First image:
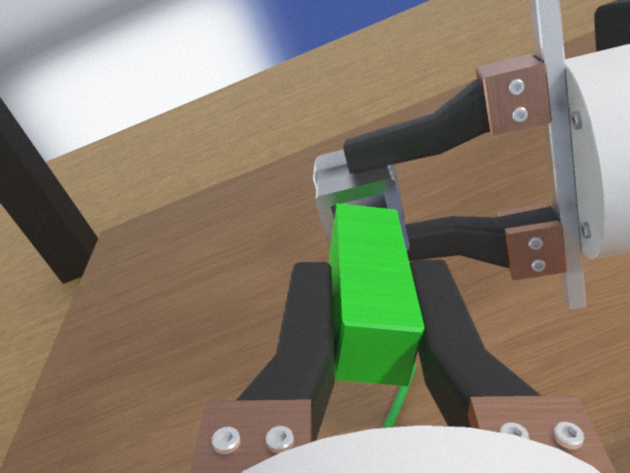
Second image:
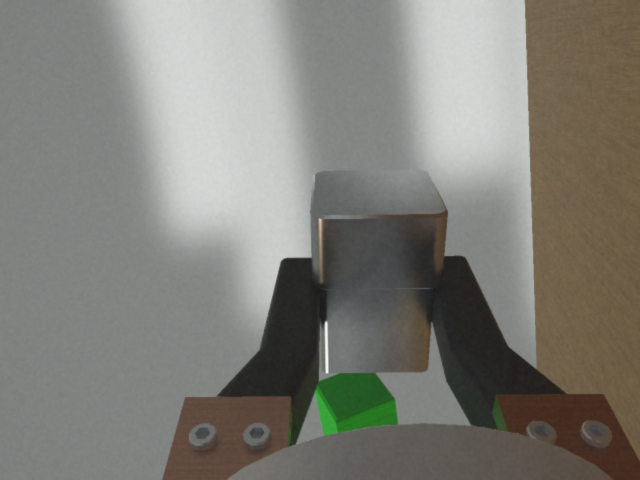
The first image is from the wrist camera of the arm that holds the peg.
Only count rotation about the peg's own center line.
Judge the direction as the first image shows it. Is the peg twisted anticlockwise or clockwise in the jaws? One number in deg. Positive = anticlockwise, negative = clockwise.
-8
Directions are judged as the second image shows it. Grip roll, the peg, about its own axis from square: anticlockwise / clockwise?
Anticlockwise
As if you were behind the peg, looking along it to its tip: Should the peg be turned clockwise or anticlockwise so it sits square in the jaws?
Anticlockwise
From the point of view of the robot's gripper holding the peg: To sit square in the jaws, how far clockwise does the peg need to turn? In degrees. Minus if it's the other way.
-8
